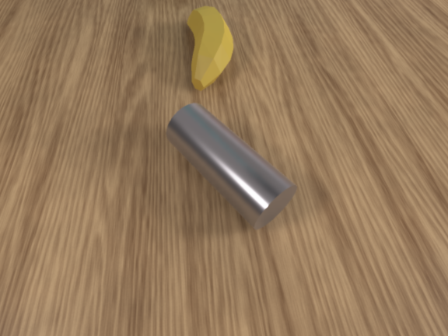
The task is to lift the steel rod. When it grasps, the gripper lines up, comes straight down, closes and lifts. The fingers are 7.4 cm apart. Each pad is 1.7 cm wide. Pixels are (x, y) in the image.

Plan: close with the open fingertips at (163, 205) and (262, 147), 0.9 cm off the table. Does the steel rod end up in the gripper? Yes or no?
Yes
